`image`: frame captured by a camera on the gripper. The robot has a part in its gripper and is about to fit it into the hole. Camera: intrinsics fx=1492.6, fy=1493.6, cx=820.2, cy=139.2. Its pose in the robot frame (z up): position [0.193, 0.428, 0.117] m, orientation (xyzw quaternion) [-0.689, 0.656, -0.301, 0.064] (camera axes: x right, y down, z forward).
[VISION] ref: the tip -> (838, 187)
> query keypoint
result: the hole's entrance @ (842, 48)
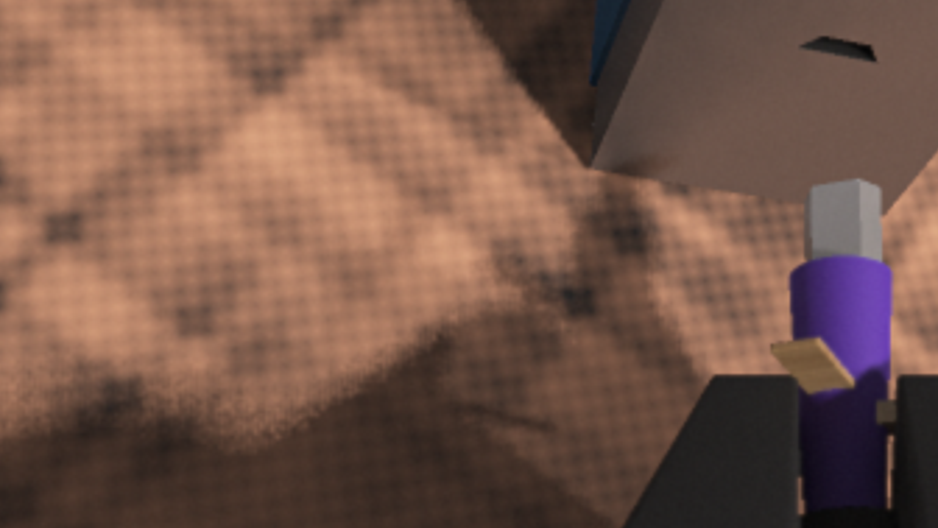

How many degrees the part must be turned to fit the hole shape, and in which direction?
37° clockwise
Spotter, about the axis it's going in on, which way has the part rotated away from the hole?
Counterclockwise
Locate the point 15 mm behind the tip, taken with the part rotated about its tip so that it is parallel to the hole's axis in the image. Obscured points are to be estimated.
(840, 375)
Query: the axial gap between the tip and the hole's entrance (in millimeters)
11.8
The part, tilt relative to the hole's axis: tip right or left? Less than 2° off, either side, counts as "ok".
ok
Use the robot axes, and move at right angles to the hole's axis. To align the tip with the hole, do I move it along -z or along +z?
+z
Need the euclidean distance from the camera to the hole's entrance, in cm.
11.7 cm
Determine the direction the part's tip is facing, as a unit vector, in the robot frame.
[1.00, -0.03, 0.00]
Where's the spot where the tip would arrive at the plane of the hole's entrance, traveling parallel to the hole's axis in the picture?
(837, 56)
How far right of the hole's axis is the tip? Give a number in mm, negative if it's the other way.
-0.4
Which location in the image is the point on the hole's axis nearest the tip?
(843, 180)
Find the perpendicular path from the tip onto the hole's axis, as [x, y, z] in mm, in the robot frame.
[0.0, 0.0, 1.2]
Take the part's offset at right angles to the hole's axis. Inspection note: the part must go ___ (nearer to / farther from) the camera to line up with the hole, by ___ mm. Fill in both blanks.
Nearer to, 1.1 mm
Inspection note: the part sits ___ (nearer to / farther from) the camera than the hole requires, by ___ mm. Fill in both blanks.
Farther from, 1.1 mm
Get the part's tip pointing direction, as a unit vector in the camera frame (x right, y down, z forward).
[-0.01, -0.86, 0.51]
